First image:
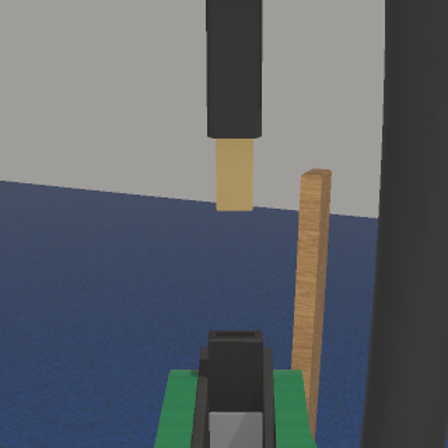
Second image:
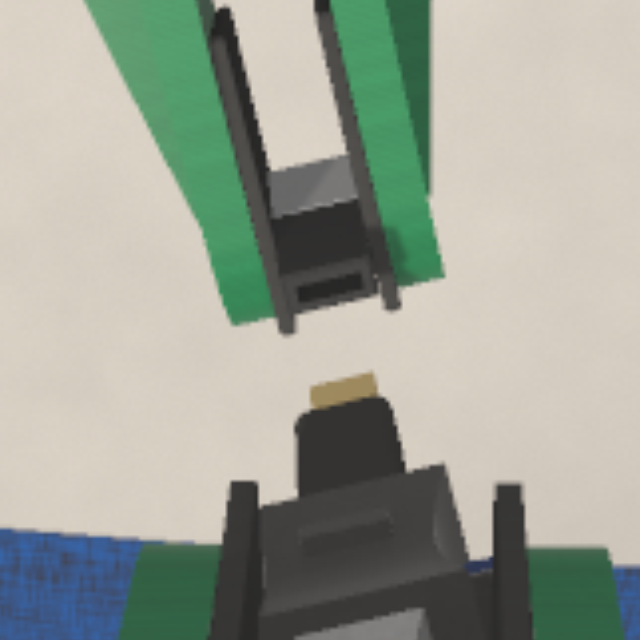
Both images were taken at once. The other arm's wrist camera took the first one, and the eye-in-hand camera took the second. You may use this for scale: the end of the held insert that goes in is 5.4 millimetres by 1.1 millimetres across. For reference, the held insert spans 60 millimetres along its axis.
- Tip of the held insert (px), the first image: (234, 209)
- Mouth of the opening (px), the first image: (235, 334)
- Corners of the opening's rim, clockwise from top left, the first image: (216, 332), (254, 332), (254, 336), (215, 336)
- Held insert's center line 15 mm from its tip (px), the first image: (234, 111)
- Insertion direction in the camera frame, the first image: [0.00, 0.99, 0.17]
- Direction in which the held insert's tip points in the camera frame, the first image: [-0.01, 0.94, 0.33]
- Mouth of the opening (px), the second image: (330, 287)
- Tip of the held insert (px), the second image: (343, 384)
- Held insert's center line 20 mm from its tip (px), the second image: (353, 480)
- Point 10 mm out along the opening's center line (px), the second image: (338, 340)
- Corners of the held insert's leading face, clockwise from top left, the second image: (310, 386), (373, 371), (376, 382), (313, 397)
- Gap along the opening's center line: 21 mm
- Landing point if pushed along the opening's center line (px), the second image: (325, 271)
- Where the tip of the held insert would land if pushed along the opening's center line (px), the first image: (235, 338)

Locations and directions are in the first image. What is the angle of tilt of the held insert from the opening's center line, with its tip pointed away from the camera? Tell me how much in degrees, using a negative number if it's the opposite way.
+10

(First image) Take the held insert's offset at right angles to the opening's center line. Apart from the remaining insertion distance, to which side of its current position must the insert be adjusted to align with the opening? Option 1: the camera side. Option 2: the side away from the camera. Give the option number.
2

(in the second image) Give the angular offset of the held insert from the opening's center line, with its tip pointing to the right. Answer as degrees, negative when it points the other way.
+1

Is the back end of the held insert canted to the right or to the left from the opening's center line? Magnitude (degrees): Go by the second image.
1° left

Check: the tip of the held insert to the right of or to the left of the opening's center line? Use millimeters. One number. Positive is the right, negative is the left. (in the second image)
0
